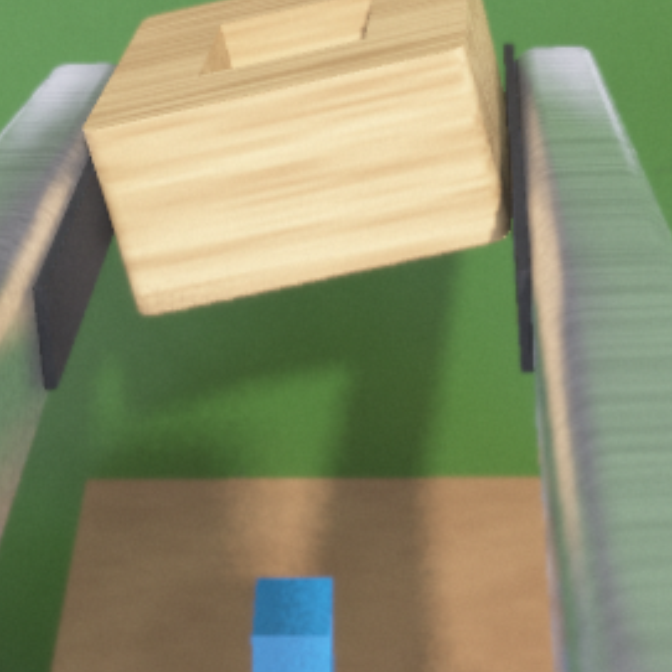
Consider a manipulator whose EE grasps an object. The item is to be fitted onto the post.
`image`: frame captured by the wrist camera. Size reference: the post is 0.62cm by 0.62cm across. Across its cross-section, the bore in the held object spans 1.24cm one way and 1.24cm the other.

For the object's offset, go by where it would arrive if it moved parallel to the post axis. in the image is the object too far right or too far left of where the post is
too far right
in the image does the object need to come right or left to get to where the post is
left
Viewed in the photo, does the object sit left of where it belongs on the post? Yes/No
No
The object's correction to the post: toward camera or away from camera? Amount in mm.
Toward camera, 9 mm.
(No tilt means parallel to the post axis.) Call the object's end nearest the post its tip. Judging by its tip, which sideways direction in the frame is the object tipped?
Right
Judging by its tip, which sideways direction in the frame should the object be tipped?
Left
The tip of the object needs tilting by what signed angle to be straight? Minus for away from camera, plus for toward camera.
-15°
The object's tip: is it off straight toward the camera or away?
Toward, by 15°.
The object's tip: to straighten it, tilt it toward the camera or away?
Away, by 15°.
